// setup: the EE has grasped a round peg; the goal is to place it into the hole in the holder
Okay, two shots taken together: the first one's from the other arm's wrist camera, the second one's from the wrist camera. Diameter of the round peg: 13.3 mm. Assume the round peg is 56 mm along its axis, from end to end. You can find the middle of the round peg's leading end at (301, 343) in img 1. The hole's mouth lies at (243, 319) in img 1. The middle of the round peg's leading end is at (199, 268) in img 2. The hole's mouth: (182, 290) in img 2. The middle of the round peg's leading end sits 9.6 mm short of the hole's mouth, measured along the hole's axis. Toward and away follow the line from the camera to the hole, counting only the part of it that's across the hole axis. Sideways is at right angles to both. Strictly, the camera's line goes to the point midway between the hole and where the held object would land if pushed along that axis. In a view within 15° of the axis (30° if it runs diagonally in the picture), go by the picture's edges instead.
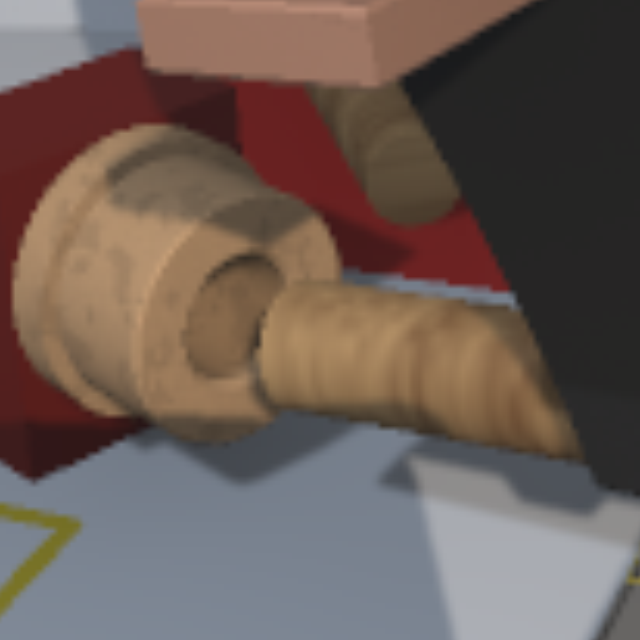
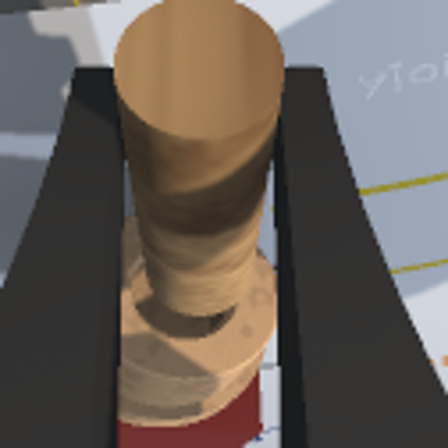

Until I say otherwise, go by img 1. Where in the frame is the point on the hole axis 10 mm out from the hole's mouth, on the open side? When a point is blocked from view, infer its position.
(304, 351)

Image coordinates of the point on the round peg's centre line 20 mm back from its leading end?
(463, 370)

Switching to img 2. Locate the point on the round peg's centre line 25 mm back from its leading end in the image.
(199, 202)

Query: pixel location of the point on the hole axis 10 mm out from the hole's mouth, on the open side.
(199, 262)

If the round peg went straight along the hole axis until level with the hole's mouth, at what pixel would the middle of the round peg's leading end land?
(182, 295)

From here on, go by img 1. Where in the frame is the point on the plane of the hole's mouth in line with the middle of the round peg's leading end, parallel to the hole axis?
(242, 313)

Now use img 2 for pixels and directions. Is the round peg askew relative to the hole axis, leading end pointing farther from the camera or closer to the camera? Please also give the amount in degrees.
12° farther

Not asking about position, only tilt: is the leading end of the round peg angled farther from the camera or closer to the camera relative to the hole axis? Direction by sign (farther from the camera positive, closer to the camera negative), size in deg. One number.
12

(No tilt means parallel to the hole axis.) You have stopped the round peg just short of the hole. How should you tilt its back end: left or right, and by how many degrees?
Right, 8°
